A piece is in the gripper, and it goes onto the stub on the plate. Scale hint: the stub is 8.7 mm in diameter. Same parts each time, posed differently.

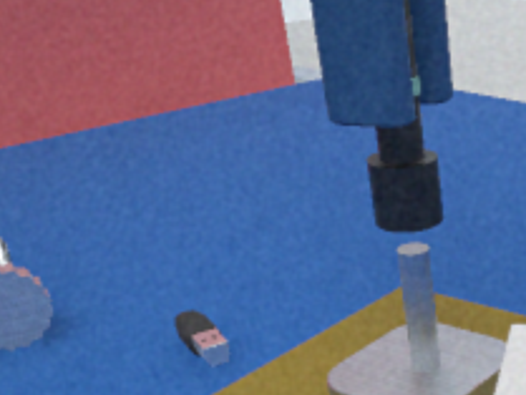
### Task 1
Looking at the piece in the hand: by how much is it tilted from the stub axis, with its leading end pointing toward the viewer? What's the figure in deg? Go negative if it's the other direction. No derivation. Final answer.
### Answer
0
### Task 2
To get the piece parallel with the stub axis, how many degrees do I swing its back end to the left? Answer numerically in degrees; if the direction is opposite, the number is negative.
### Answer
0

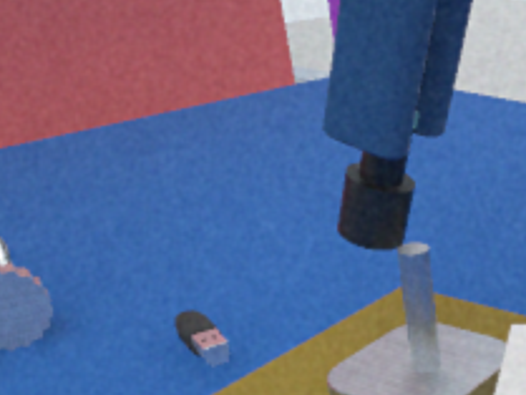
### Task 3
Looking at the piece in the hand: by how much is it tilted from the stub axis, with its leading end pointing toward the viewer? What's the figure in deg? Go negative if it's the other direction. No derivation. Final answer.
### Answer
-7
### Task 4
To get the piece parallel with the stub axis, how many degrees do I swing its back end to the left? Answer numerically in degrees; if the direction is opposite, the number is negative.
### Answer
+16

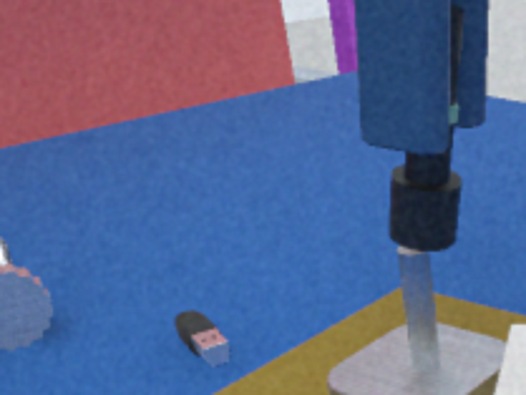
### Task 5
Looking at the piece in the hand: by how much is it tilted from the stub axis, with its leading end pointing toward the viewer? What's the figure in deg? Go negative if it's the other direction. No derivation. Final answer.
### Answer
-6
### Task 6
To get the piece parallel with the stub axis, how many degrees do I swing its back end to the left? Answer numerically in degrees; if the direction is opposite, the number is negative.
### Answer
+9

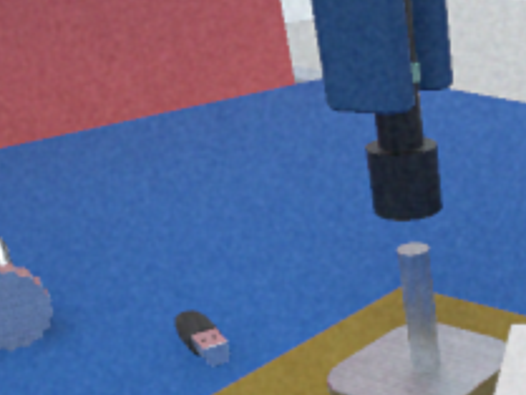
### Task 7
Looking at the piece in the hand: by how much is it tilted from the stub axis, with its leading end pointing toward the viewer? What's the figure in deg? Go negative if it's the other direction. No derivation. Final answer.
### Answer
0
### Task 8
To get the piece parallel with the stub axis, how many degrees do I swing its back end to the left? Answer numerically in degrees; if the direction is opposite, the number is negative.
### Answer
0

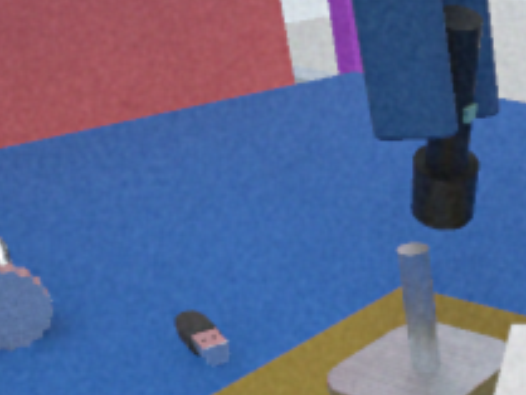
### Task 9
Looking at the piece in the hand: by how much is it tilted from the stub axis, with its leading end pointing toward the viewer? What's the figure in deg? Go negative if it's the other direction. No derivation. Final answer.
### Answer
-20
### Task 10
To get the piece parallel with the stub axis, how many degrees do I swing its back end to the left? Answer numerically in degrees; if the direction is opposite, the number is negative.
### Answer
+8

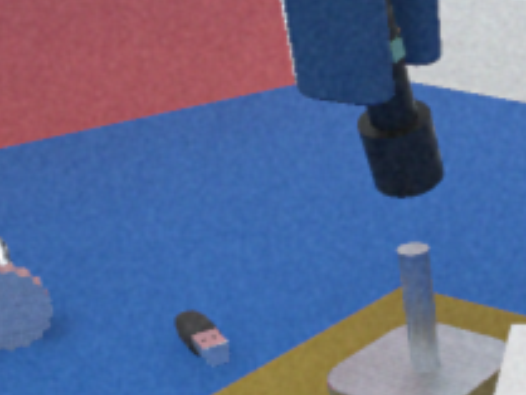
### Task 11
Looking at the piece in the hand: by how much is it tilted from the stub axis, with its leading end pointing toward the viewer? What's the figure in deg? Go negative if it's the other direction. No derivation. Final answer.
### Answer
-15
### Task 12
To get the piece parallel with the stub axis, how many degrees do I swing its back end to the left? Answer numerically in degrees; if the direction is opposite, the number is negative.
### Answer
-7

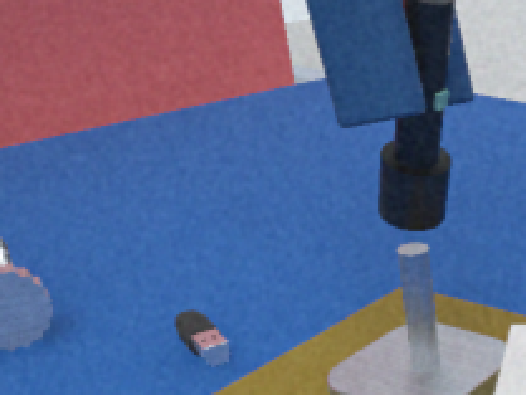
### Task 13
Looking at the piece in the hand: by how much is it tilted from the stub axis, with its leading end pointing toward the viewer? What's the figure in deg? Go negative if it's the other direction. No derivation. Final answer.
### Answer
-15
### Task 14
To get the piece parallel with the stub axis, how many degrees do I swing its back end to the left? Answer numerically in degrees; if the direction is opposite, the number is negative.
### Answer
+9
